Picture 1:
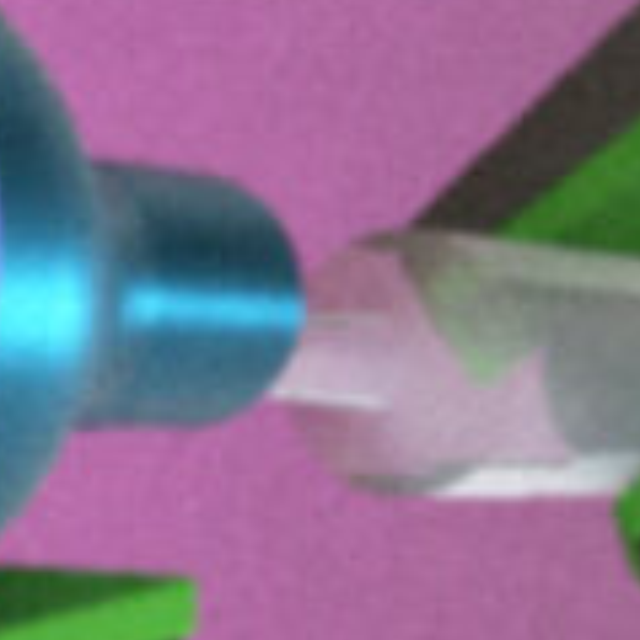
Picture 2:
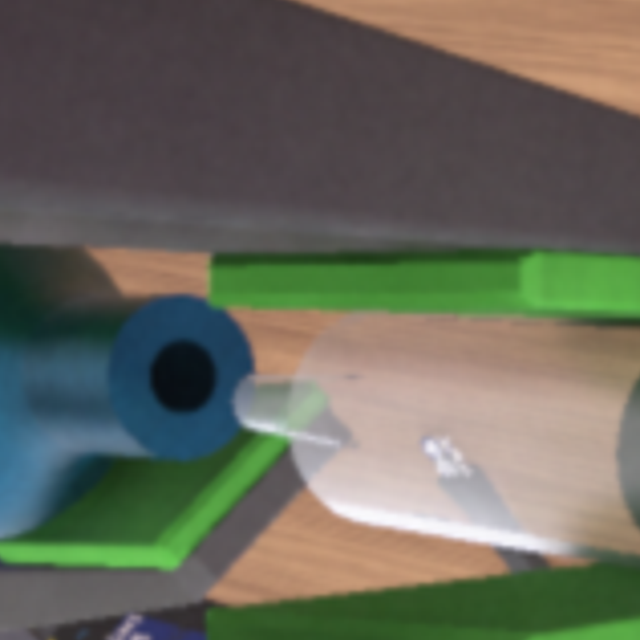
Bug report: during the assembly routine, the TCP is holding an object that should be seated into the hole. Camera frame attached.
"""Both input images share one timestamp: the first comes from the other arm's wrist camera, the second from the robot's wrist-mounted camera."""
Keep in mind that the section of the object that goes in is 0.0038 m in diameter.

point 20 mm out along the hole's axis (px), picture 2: [364, 381]
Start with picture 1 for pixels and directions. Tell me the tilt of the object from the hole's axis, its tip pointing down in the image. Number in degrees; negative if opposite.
-1
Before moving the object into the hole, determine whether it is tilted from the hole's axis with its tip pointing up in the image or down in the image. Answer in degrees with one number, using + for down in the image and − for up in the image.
-1
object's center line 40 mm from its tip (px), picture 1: [631, 376]
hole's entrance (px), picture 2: [183, 376]
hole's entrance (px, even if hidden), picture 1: [184, 299]
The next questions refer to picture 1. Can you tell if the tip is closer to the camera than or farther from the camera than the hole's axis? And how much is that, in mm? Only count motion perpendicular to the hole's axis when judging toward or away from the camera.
farther, 0.1 mm
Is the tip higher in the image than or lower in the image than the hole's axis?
lower
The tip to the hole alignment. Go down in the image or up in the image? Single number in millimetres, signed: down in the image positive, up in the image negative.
-1.9
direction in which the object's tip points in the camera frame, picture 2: [-0.61, -0.04, 0.79]
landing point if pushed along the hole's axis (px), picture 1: [179, 351]
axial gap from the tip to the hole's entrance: 6.3 mm
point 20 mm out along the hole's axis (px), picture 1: [398, 312]
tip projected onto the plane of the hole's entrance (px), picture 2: [205, 399]
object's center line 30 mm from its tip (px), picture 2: [562, 433]
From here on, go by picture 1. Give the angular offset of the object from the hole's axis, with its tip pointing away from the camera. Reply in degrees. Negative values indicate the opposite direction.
+2
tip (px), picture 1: [252, 353]
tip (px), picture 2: [257, 401]
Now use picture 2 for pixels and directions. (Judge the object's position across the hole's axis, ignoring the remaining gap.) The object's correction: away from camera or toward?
Toward the camera.
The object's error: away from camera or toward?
Away from the camera.
